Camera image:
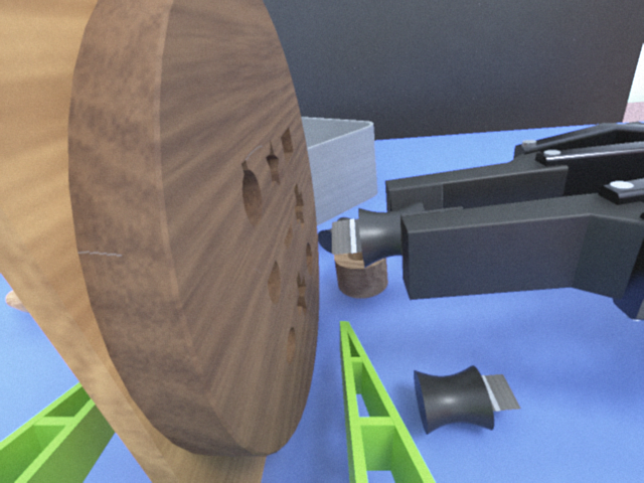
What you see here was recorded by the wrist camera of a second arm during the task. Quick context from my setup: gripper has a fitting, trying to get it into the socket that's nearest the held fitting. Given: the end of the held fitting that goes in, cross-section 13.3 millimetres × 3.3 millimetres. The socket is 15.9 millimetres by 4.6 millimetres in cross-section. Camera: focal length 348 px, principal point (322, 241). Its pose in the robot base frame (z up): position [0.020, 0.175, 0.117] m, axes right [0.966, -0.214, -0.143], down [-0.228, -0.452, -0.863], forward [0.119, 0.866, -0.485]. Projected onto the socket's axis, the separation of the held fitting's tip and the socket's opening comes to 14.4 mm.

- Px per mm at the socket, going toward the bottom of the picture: 3.0
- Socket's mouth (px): (289, 237)
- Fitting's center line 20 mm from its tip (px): (393, 233)

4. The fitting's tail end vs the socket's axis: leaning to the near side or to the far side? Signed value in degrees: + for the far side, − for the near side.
-1.4
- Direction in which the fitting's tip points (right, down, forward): [-0.98, 0.12, 0.17]

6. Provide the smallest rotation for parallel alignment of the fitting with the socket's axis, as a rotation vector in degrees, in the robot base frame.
[1, 2, 0]
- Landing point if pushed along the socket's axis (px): (291, 244)
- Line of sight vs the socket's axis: 76.4 degrees

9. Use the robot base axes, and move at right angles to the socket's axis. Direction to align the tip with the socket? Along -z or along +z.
+z

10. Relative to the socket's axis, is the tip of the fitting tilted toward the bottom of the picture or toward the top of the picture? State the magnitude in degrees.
Down, 1.9 degrees
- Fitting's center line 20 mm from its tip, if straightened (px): (393, 235)

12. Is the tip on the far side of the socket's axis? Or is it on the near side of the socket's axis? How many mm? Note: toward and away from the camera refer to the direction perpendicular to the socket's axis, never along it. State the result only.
Far side, 1.7 mm

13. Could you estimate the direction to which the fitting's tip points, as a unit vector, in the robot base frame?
[-0.95, 0.30, -0.04]

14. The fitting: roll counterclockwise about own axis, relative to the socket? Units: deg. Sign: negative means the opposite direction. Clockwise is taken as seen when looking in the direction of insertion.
26.4

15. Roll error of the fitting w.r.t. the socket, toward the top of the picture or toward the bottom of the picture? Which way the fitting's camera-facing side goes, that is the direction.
Down
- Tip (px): (332, 240)
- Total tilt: 2.3 degrees
